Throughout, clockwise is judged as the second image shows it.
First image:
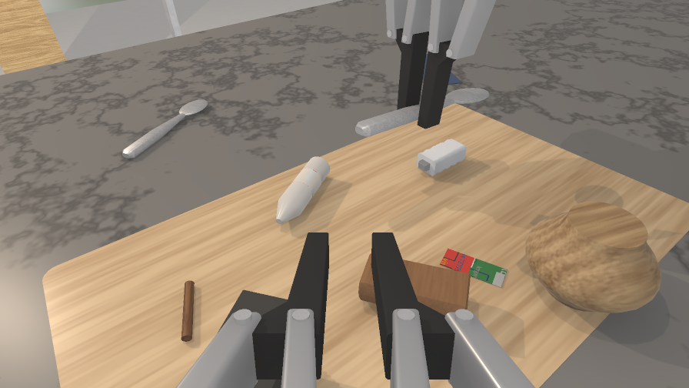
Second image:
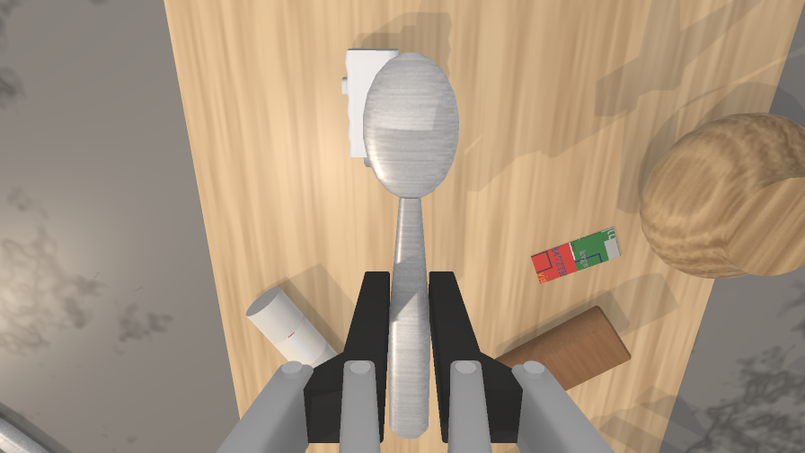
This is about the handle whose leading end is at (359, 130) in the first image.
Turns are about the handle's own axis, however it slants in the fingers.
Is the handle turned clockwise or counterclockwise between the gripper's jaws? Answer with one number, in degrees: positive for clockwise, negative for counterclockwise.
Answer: +4
